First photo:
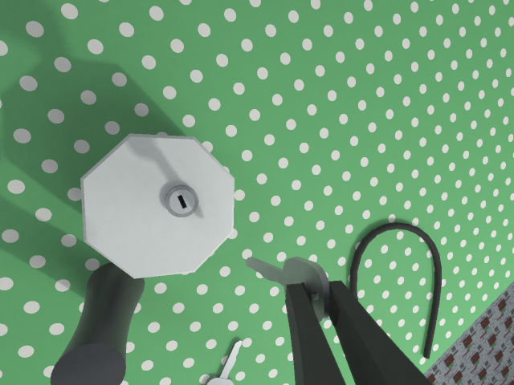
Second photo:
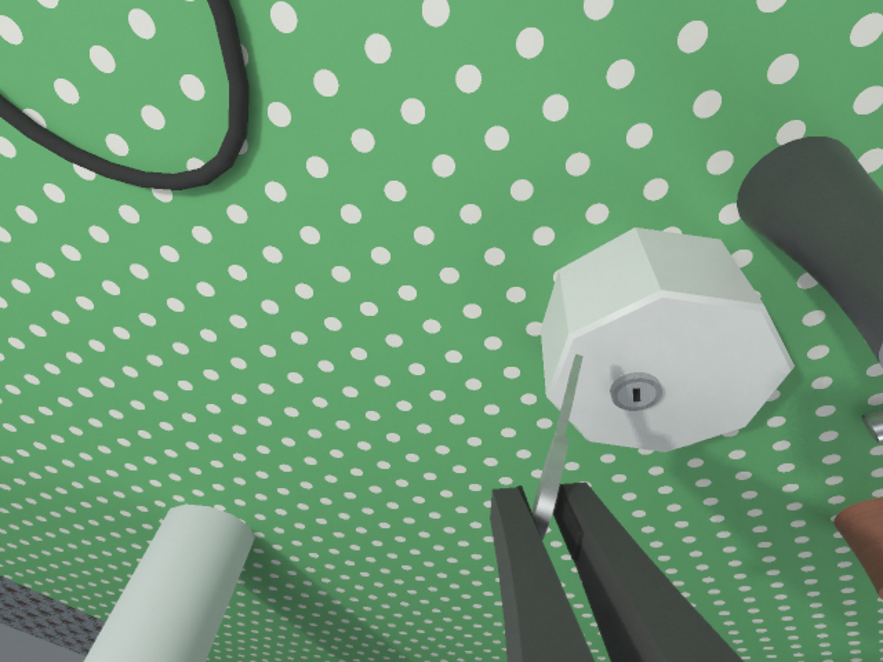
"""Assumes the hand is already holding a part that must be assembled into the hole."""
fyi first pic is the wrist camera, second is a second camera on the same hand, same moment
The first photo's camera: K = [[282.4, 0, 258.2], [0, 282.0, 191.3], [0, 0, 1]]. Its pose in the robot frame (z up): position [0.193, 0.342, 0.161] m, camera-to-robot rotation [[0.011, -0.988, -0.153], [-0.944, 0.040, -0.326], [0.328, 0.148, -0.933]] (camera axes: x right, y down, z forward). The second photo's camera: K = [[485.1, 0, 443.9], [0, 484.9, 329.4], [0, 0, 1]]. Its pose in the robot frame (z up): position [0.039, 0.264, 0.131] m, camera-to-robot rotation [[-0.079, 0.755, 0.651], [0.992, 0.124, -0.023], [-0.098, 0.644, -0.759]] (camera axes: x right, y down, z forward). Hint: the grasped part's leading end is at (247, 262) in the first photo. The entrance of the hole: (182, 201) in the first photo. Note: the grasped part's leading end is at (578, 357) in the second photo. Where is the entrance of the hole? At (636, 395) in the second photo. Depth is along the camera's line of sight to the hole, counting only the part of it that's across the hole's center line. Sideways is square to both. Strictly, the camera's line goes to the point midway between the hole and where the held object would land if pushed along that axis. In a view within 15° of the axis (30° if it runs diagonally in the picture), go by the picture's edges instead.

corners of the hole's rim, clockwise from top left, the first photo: (177, 196), (181, 194), (187, 207), (182, 208)
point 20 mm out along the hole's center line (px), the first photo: (185, 209)
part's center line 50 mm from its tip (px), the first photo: (316, 293)
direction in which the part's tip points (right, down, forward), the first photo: [-0.55, -0.03, 0.83]
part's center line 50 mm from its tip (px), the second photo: (540, 516)
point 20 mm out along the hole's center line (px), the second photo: (649, 440)
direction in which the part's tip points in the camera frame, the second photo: [0.35, -0.67, 0.65]
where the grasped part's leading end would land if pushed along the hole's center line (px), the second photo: (572, 318)
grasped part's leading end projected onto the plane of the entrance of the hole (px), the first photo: (238, 250)
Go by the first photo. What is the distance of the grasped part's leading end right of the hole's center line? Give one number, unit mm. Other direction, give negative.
30
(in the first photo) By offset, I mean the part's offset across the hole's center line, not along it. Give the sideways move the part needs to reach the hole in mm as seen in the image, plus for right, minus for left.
-30 mm
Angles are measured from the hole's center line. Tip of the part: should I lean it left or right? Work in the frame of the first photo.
Right.
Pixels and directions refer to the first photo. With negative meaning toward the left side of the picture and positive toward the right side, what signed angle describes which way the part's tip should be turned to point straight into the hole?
+15°
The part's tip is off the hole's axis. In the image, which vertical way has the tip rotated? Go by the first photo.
Down
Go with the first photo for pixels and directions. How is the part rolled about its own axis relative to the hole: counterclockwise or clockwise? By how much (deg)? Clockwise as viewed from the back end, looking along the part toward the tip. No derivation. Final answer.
clockwise, 19°
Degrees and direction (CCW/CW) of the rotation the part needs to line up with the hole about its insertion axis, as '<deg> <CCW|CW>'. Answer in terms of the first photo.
19 CCW
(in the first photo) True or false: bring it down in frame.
False
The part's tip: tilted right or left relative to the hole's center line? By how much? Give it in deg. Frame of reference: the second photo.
right, 16°
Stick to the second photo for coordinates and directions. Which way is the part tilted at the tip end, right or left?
Right
